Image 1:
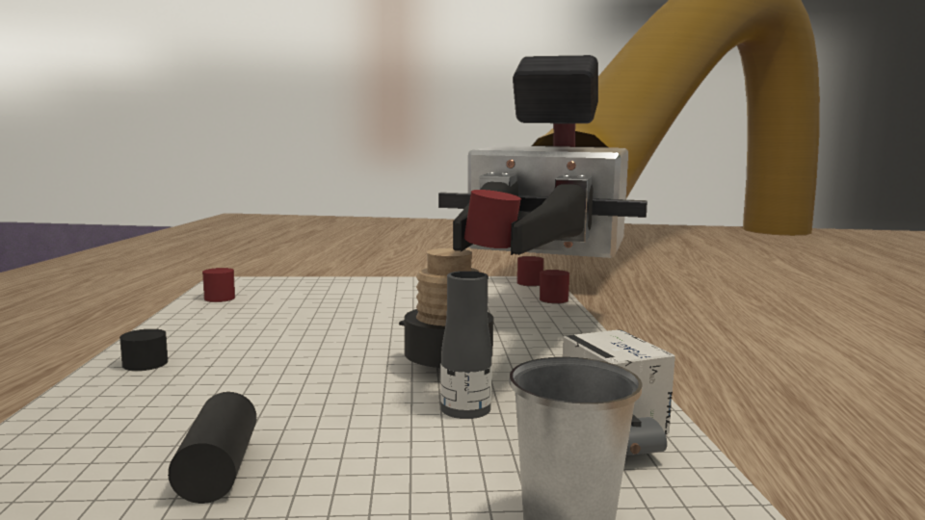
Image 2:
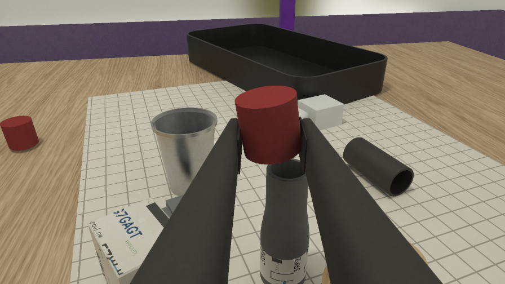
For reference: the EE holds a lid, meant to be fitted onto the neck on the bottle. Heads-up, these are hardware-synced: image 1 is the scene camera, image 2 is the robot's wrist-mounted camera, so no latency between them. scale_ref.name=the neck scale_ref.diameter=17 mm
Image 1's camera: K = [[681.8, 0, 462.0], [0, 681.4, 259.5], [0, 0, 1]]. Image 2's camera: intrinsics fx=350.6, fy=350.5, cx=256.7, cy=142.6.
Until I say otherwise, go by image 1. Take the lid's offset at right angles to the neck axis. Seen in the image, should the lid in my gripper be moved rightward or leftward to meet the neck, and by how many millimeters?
Leftward, 8.3 mm
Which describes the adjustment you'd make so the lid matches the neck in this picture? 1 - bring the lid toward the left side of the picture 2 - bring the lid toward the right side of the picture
1
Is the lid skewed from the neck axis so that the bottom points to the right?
No
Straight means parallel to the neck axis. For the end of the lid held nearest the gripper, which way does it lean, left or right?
right
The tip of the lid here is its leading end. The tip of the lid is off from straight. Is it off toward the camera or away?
away
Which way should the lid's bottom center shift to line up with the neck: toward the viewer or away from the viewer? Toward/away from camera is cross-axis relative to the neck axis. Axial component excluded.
Toward
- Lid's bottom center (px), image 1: (488, 242)
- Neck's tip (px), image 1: (467, 274)
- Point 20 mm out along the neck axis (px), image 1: (468, 226)
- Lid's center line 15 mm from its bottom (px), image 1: (494, 206)
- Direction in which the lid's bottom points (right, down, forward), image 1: [-0.14, 0.96, 0.25]
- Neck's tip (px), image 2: (288, 168)
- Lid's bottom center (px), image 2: (273, 149)
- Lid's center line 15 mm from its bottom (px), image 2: (267, 110)
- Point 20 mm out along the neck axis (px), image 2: (290, 122)
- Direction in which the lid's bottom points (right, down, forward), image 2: [0.15, 0.88, 0.45]
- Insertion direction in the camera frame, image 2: [0.00, 0.88, 0.48]
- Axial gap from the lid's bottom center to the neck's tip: 12.9 mm
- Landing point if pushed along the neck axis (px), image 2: (272, 179)
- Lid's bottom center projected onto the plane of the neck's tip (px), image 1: (487, 272)
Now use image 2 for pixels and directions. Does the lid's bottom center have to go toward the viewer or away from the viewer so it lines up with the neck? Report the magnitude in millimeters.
8.2 mm away
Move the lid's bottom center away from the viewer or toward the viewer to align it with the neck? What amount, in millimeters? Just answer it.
8.2 mm away
